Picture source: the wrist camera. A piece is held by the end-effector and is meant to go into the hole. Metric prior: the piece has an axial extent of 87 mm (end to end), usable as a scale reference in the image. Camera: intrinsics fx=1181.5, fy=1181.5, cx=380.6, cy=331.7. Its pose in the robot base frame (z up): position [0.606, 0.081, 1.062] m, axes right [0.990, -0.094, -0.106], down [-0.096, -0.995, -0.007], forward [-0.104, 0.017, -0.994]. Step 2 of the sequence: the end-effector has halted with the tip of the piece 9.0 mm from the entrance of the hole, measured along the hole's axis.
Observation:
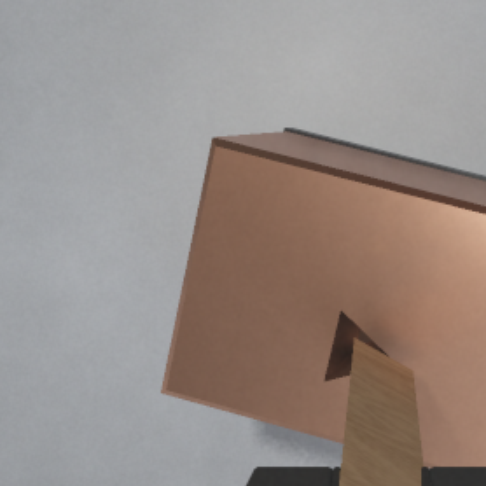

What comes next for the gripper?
Swing the piece's rear end 9° left, pivoting on its tip. Twist it 13° clockwise, as seen from its rear end. Move the piece 5.5 mm left and 1.5 mm up in the image. Then push it straight in.
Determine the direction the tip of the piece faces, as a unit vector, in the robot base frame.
[-0.08, 0.22, -0.97]
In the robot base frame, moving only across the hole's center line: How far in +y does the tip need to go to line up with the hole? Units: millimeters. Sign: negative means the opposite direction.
2.2
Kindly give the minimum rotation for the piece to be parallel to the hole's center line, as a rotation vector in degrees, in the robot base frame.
[-2, -8, -2]
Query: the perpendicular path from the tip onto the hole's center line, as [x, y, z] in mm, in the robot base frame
[-5.2, 2.2, 0.0]
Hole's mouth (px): (353, 351)
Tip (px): (374, 370)
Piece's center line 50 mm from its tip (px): (372, 454)
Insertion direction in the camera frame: [0.15, -0.18, 0.97]
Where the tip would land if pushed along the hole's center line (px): (381, 360)
